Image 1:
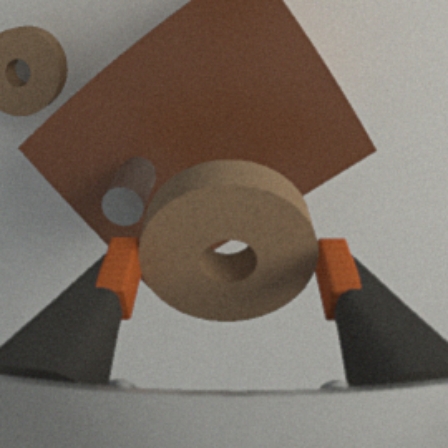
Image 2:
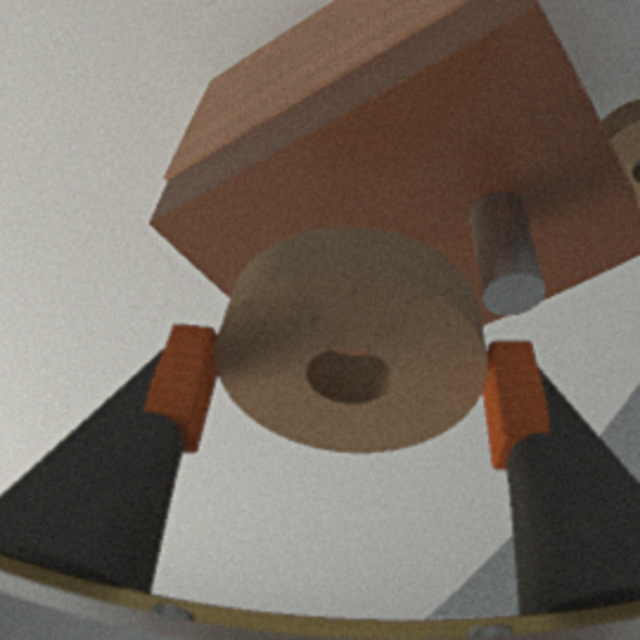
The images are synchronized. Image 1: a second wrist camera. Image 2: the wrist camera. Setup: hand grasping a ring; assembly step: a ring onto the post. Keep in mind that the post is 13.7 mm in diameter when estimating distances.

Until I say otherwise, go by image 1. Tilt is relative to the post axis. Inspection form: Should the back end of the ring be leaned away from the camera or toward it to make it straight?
The back end should be leaned 7° toward the camera.
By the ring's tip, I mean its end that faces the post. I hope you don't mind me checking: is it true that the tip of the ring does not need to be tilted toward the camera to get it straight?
Yes
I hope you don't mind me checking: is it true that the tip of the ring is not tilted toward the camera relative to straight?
No
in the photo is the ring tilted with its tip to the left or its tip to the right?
left
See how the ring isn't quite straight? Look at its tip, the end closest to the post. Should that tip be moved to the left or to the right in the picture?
Right
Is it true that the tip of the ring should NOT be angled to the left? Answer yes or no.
yes
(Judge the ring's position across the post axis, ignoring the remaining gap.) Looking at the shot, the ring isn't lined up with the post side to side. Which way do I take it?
Left
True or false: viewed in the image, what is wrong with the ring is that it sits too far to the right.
True
